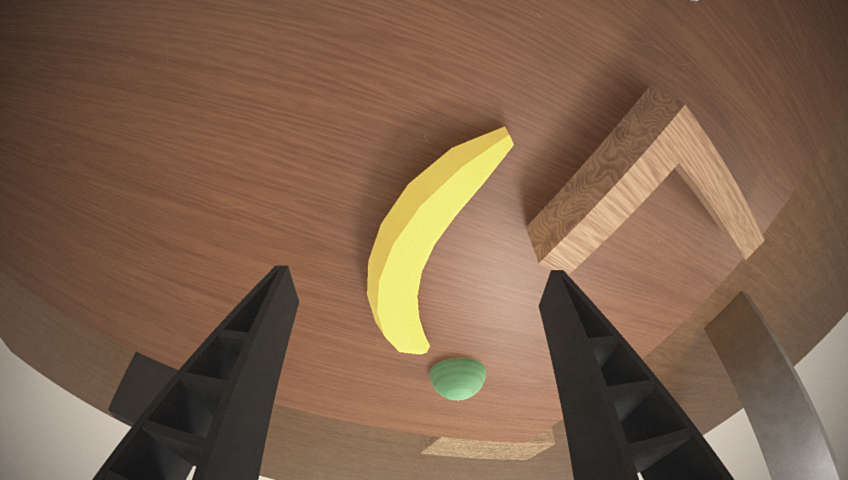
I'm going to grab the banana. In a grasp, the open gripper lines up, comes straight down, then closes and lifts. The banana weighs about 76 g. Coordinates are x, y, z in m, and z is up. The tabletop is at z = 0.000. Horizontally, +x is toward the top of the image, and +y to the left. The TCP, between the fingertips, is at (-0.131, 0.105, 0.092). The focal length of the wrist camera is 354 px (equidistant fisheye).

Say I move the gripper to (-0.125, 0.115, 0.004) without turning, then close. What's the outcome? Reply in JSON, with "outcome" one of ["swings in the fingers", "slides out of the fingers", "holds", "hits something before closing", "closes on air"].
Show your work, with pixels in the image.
Open fingertips: (326, 142) and (473, 143)
Their height above the table: 0.004 m
Way in: a finger hits the banana at (476, 170).
Answer: {"outcome": "hits something before closing"}

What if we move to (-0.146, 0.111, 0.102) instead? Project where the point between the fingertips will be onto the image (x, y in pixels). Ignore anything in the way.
(396, 352)

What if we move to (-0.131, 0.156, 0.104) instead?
(230, 313)
